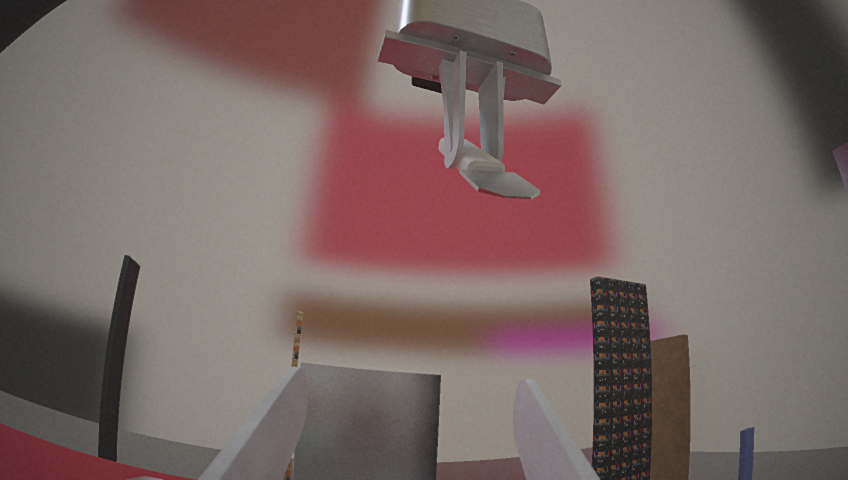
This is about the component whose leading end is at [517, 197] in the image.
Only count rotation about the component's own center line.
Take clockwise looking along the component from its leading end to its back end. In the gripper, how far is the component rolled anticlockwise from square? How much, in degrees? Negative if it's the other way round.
8

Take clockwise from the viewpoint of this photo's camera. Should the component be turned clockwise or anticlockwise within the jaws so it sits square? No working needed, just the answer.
clockwise

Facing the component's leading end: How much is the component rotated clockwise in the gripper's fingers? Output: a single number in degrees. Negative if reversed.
-8
